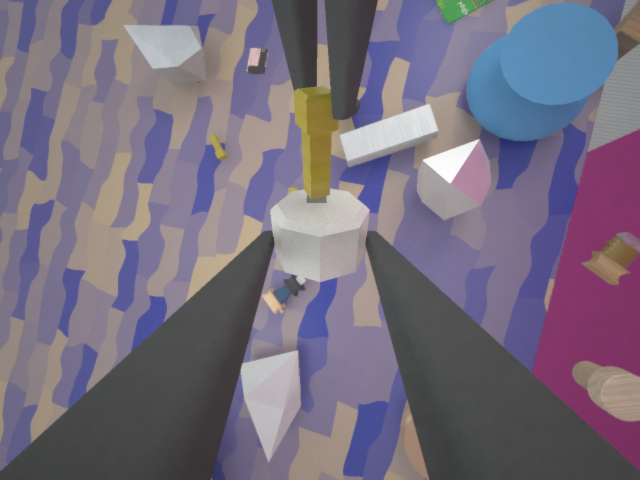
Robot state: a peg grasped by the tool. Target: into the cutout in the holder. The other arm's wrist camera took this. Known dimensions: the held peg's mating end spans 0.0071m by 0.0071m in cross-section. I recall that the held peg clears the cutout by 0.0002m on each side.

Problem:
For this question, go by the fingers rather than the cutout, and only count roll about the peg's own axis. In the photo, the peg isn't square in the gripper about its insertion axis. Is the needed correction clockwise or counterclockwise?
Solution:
Counterclockwise
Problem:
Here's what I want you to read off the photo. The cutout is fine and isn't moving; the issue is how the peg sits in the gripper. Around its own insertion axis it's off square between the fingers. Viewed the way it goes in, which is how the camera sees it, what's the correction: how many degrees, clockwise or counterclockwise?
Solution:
15.5 degrees counterclockwise
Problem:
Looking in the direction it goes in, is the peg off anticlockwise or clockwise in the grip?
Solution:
clockwise
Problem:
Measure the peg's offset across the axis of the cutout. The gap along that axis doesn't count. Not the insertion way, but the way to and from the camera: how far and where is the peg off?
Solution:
2.7 mm too close to the camera
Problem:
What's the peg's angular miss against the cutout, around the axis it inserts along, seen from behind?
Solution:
23.7 degrees counterclockwise
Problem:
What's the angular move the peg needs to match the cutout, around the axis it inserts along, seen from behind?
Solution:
23.7 degrees clockwise
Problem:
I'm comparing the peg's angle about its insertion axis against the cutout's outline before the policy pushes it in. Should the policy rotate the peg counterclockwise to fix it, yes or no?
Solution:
No.
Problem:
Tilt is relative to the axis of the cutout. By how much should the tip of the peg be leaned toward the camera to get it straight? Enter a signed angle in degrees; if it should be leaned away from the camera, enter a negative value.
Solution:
8.3°
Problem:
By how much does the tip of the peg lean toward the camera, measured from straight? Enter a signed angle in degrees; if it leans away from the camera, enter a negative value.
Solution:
-8.3°
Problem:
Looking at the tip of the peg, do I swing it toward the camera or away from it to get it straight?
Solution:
Toward
